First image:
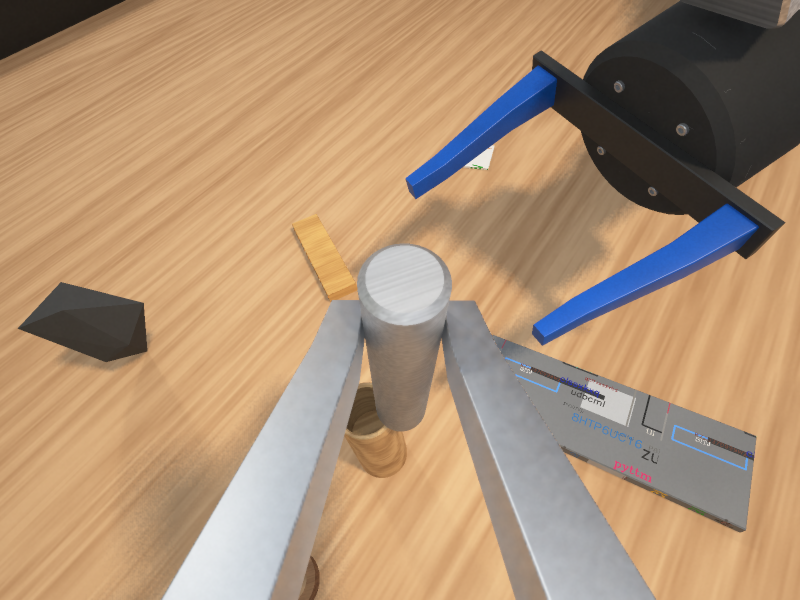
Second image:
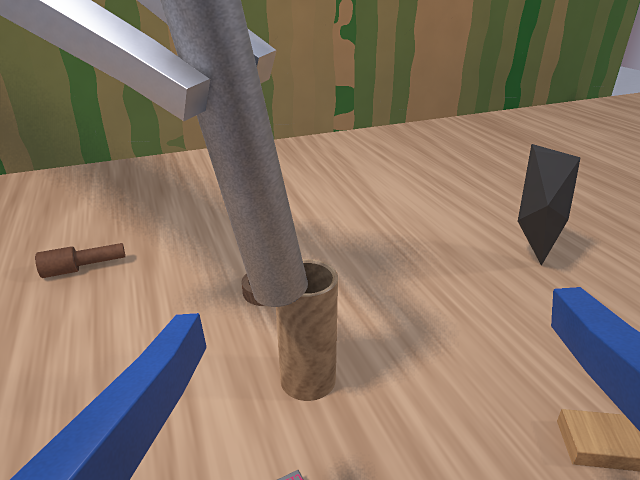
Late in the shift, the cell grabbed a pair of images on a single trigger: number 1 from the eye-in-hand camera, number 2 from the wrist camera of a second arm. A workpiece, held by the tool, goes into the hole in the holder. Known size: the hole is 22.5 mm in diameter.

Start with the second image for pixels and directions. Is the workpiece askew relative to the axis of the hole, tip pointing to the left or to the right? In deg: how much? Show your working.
Tip at (281,292)
50 mm back along its center line: (250,177)
If it were straight, that would be at (275,174)
The difference has a component of 25.6 px to the left
At about 2.95 px/mm, that's 25.6 / 2.95 = 8.7 mm
Its rear end leans asin(8.7 / 50) = 10° that way, so its tip points to the right
=> right, 10°
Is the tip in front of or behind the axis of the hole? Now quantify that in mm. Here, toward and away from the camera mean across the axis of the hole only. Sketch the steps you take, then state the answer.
The second image: tip at (281,292), hole at (306,276)
The first image: tip at (400,407), hole at (365,409)
Let g be the gap along the axis, d the offset away from the second image's camera, and s the offset to the right in the second image
s ≈ -10.1 mm
In the second image it looks -6.2 mm out along the axis: 0.82 g + 0.58 d + 0.02 s = -6.2
In the first image it looks 14.7 mm across the axis (right is positive): -0.97 d - 0.23 s = 14.7
Solving: g = 1.7 mm, d = -12.8 mm
=> in front, 12.8 mm
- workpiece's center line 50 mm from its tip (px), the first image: (402,368)
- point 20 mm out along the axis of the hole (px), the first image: (357,390)
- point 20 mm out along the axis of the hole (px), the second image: (305,235)
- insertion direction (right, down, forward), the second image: [0.00, 0.86, 0.52]
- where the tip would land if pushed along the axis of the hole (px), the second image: (282,295)
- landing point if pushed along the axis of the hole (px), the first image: (401,408)
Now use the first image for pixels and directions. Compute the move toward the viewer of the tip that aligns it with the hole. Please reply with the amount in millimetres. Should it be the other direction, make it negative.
-5.6
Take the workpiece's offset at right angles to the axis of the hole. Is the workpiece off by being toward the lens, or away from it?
Toward the lens, 5.6 mm.
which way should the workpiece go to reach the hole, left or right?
left
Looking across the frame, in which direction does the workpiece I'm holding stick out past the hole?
To the right.
